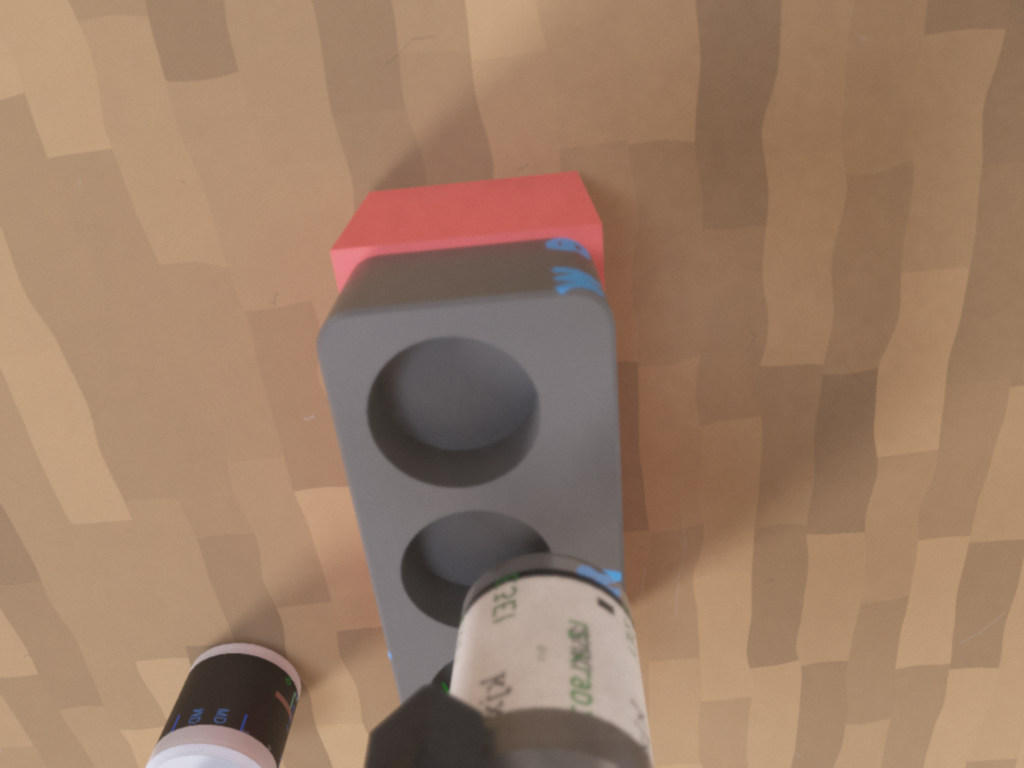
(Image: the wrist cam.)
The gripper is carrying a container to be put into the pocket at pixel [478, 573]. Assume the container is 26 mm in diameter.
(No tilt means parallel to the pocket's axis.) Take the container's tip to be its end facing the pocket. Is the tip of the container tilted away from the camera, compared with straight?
Yes

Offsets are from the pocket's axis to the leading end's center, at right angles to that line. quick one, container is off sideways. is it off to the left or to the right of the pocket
to the right

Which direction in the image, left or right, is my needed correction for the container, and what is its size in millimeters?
Left, 11 mm

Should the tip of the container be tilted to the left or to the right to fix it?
The tip should be tilted to the left.

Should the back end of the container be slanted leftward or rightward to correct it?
It should be slanted rightward.

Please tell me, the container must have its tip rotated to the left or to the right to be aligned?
To the left.

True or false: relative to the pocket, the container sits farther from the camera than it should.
False

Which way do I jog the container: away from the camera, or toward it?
away
